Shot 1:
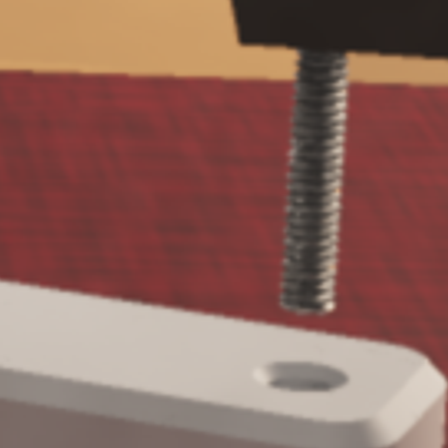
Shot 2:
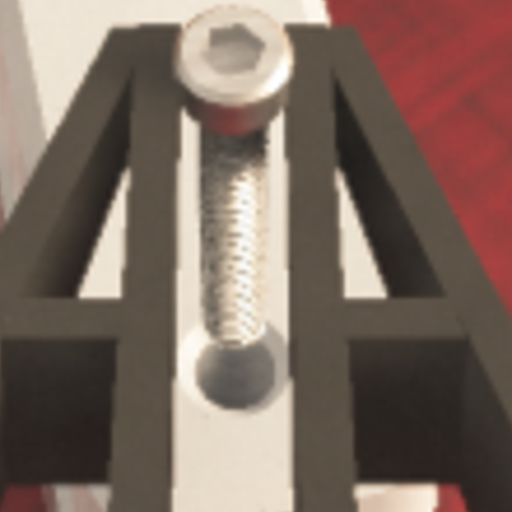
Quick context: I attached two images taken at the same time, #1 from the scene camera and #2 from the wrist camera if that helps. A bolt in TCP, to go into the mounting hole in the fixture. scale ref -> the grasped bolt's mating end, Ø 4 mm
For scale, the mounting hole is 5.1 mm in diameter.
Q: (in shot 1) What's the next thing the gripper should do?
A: It's lined up and straight, so push it straight in.
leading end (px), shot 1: (306, 306)
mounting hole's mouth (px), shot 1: (301, 376)
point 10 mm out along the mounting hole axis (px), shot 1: (309, 245)
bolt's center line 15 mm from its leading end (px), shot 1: (319, 105)
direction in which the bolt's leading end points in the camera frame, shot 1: [-0.11, 0.93, 0.35]
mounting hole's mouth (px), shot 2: (234, 363)
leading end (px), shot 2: (233, 320)
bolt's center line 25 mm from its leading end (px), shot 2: (232, 81)
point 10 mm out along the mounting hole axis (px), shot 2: (235, 278)
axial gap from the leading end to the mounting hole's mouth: 5.4 mm
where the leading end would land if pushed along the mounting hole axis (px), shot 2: (233, 365)
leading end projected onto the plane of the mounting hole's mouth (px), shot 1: (302, 376)
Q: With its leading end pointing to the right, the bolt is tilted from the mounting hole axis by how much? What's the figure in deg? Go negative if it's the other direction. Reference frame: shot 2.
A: 0
